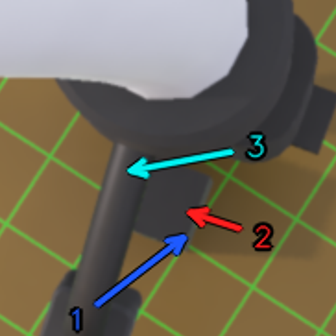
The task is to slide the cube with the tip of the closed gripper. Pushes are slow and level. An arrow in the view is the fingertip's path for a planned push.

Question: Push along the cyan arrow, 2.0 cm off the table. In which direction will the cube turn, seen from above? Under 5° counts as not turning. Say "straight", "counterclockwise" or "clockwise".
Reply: counterclockwise
